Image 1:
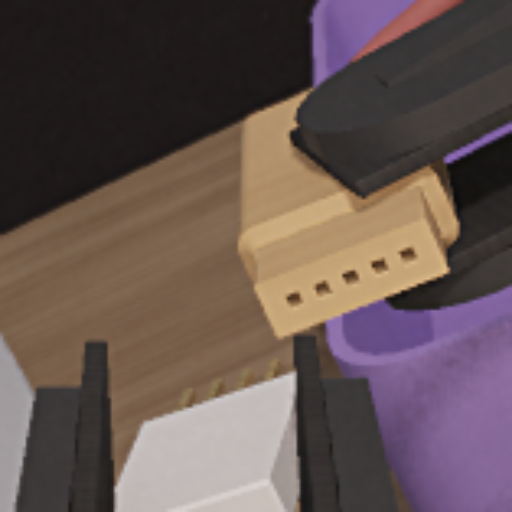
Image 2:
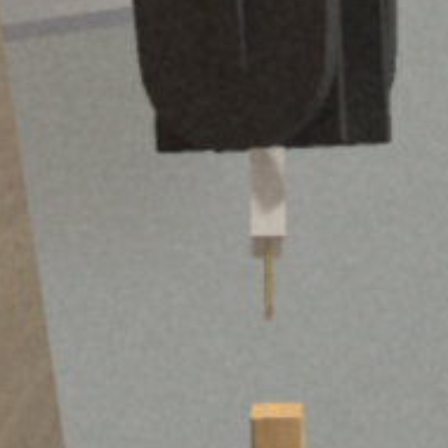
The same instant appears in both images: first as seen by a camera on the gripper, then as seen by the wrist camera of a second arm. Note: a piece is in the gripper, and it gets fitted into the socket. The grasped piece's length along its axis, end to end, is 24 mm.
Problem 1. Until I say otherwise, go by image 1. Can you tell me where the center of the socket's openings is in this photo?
(351, 278)
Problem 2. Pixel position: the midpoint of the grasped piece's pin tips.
(248, 373)
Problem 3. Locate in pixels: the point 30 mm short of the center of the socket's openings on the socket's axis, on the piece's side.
(364, 441)
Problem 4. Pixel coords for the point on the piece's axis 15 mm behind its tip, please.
(214, 466)
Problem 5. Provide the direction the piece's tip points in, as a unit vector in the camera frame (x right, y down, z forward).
[0.24, -0.25, 0.94]
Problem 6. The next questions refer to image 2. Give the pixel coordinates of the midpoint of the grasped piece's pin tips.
(268, 313)
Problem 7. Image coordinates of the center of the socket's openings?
(276, 410)
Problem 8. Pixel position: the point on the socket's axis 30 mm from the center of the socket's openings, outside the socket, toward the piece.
(267, 114)
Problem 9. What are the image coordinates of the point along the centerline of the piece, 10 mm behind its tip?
(267, 220)
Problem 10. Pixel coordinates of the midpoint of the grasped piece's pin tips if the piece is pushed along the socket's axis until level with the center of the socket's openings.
(271, 402)
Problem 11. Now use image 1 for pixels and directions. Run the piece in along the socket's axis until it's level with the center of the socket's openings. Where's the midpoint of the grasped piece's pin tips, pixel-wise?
(249, 326)
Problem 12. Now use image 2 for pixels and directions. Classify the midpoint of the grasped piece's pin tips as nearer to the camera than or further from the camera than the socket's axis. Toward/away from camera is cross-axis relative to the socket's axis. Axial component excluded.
further
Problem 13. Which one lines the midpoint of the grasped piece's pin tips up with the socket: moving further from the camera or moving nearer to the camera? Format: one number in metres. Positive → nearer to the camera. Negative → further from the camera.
0.0094
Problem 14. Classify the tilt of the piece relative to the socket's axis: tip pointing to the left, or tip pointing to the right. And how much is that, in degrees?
1° left
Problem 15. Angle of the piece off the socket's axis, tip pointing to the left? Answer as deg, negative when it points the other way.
1
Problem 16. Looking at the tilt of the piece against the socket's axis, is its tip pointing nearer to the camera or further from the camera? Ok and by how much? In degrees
9° nearer
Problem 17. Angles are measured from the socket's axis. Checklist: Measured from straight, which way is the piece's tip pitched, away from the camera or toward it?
The tip is pitched 9° toward the camera.
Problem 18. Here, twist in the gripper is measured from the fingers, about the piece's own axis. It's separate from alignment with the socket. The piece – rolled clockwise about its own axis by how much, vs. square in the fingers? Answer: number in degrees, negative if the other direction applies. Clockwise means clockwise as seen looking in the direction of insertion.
-23
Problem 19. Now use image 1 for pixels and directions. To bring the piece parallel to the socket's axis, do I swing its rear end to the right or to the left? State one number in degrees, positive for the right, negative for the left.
9
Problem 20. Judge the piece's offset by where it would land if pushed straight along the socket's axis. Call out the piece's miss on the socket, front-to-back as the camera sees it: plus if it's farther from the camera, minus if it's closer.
+4.1 mm
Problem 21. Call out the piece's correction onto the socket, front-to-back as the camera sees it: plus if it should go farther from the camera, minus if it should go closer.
-4.1 mm
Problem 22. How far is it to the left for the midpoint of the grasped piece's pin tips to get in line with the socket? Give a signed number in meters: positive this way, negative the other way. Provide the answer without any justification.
-0.0085
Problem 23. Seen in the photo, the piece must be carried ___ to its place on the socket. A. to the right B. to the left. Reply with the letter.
A
